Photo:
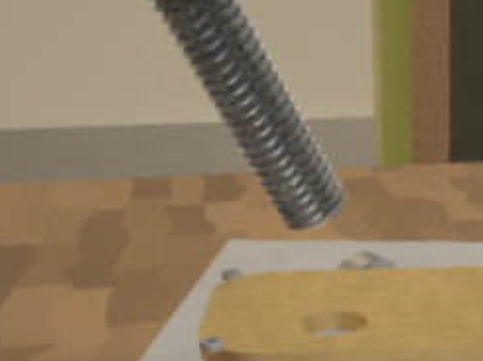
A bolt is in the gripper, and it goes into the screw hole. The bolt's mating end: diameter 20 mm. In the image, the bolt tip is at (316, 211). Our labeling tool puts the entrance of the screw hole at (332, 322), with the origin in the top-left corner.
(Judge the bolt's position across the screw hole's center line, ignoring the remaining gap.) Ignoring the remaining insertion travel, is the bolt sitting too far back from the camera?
Yes.

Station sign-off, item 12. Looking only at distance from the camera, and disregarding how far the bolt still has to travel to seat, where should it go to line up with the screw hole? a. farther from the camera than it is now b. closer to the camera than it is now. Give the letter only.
b

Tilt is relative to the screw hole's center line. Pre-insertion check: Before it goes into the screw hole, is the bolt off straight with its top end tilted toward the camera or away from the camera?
Its top end is tilted 16° toward the camera.

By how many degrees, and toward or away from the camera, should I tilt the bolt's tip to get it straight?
16 degrees, toward the camera.

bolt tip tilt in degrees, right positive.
24

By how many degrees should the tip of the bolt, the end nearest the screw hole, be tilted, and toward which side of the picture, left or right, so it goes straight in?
24° to the left

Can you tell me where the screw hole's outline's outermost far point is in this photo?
(331, 310)

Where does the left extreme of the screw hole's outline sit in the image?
(297, 323)

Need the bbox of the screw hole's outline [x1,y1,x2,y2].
[297, 310, 367, 335]

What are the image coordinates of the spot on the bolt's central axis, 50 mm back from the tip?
(228, 58)

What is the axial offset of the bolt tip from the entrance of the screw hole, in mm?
31.8 mm

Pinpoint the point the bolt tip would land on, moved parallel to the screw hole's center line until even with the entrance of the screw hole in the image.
(321, 315)

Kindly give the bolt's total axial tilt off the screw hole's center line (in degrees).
29 deg
